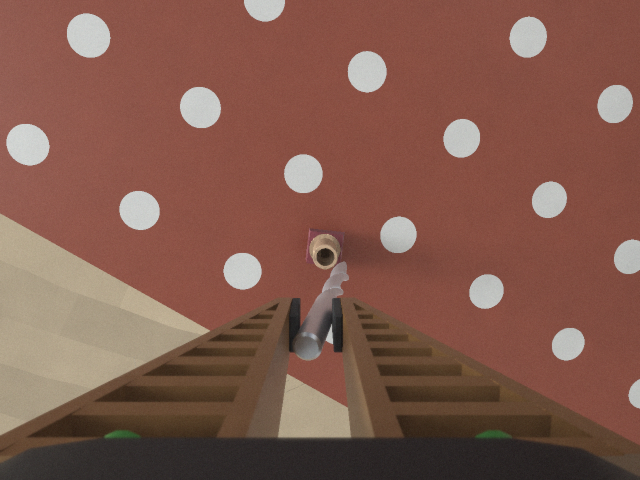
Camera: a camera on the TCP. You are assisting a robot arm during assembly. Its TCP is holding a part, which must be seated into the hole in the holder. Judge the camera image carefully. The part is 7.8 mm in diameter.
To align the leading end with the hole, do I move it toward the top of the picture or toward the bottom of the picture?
Up
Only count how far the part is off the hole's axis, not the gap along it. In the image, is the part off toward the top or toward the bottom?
Bottom
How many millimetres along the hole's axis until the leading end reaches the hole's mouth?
Hard to tell when looking along the axis: roughly 0 to 16 mm. A look from the side would help.
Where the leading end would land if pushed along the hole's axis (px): (341, 266)
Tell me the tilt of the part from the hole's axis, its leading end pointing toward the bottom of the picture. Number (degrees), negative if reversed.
-2.7
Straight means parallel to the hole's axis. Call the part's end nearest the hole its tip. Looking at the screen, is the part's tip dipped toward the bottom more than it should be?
No
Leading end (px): (342, 270)
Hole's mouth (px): (325, 257)
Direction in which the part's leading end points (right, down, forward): [0.17, -0.19, 0.97]
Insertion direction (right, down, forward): [0.00, -0.14, 0.99]
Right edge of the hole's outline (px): (334, 257)
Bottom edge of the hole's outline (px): (325, 266)
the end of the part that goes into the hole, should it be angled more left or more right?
left
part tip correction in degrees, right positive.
-9.7
